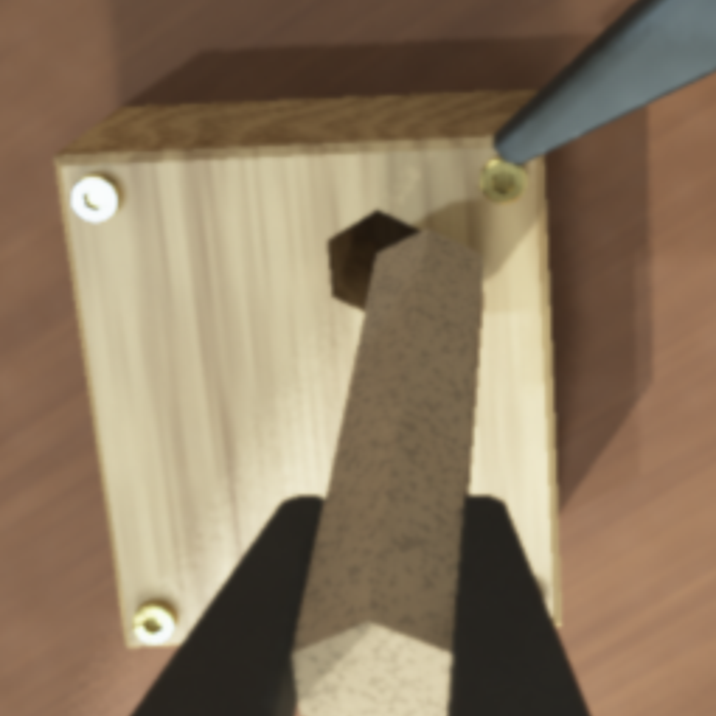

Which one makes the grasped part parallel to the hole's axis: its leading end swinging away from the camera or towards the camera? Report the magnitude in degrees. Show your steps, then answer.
If it were straight, the grasped part would be seen about 20° from end-on
It's seen about 34° from end-on
Its back end leans 34 - 20 = 14° away from the camera, so its leading end points towards the camera
Answer: 14° away
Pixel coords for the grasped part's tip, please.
x=430, y=279
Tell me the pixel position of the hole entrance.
x=381, y=266
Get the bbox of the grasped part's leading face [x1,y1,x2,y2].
[377, 231, 483, 326]
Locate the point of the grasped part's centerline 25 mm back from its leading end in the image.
x=414, y=400
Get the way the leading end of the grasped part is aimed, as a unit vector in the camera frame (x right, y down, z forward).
[0.00, -0.49, 0.87]
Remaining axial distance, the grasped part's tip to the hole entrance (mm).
4.2 mm
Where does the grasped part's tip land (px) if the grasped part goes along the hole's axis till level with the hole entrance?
x=432, y=269
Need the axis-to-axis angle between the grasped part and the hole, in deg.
14
